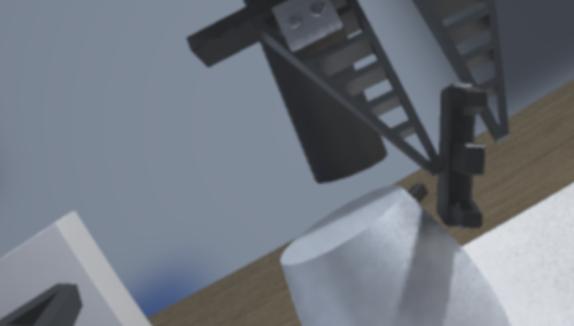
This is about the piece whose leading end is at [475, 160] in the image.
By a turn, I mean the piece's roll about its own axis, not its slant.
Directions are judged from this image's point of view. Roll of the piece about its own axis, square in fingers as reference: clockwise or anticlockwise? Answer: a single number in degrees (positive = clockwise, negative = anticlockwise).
+28
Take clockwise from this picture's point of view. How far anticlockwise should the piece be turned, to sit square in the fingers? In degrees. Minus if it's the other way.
+28
